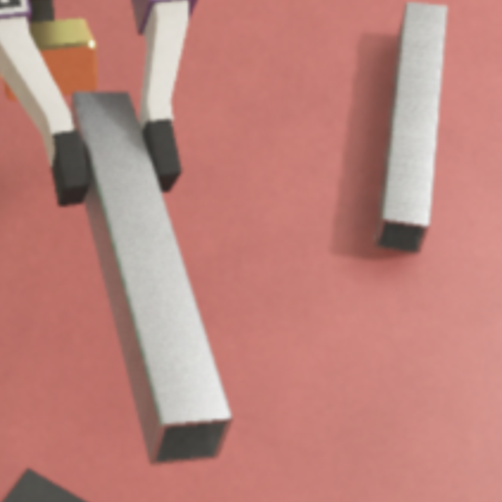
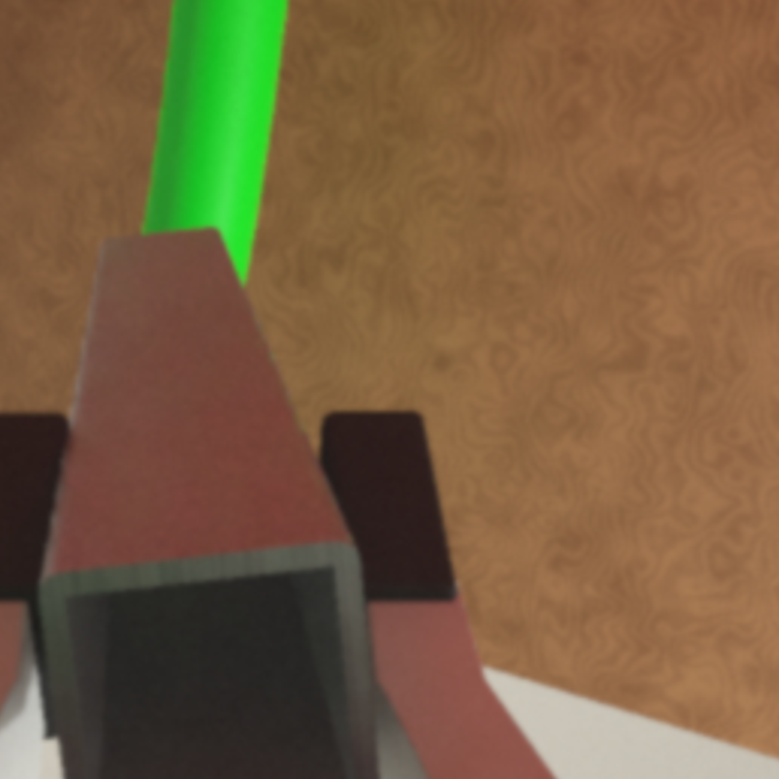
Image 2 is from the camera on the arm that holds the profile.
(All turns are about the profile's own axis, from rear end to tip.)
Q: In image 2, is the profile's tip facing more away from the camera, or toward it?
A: Away

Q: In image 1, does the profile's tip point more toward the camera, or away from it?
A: Toward

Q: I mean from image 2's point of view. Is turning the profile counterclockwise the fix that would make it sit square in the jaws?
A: No
